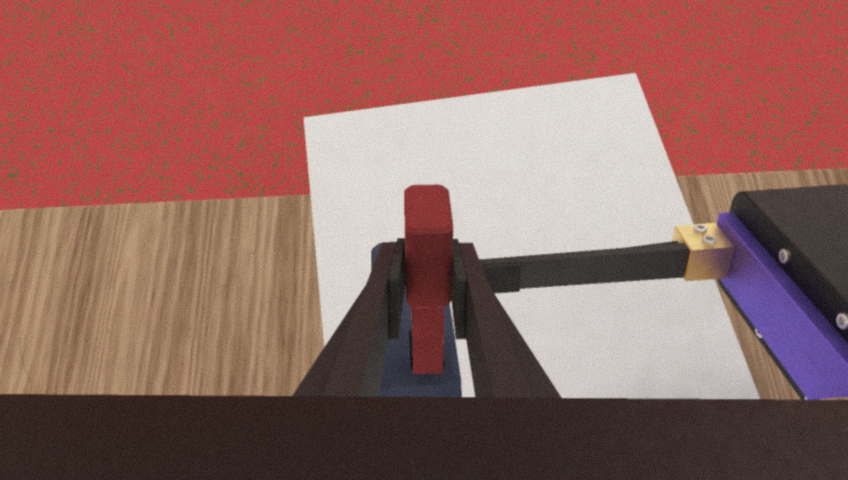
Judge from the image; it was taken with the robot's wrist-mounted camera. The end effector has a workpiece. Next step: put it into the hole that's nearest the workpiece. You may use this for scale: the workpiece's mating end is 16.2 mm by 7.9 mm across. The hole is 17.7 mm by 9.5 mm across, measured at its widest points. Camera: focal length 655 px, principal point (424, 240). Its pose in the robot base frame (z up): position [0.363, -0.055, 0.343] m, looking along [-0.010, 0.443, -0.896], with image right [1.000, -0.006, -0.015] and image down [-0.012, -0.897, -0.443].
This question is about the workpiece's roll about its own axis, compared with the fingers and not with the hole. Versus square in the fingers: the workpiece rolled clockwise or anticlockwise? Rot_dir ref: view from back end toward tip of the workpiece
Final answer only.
anticlockwise

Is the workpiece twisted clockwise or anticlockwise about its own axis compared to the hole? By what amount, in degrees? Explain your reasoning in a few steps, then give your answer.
Across its tip, its midline runs from (412, 354) to (441, 353)
Matched to the hole, that would run from (412, 354) to (441, 352)
So it's rolled about 1° clockwise
Answer: 1 degree clockwise

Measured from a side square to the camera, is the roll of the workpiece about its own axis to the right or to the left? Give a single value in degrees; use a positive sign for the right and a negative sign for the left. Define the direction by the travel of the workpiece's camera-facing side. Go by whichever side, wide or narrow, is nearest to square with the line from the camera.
3

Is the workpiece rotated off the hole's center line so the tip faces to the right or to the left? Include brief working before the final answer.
Tip at (426, 353)
30 mm back along its center line: (427, 268)
If it were straight, that would be at (421, 265)
The difference has a component of 6.1 px to the right
At about 4.02 px/mm, that's 6.1 / 4.02 = 1.5 mm
Its back end leans asin(1.5 / 30) = 3° that way, so its tip points to the left
Answer: left

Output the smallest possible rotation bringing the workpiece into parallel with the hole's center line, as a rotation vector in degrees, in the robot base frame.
[-3, -3, 1]

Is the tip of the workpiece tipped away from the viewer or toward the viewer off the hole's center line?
away

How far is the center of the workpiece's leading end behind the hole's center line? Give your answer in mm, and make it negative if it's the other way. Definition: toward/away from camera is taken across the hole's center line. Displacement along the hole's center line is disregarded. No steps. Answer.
-5.6

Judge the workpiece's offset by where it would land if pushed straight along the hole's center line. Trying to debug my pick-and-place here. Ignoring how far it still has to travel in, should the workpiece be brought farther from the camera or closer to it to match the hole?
Farther

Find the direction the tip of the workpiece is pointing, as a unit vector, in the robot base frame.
[-0.02, -0.46, -0.89]

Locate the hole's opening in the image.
(426, 348)

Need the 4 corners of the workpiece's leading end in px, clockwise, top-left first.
(411, 335), (439, 334), (442, 373), (413, 374)

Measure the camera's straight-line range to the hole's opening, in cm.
18.9 cm

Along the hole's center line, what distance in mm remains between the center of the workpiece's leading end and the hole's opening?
3.2 mm

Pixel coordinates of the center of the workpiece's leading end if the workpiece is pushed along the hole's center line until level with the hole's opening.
(427, 362)
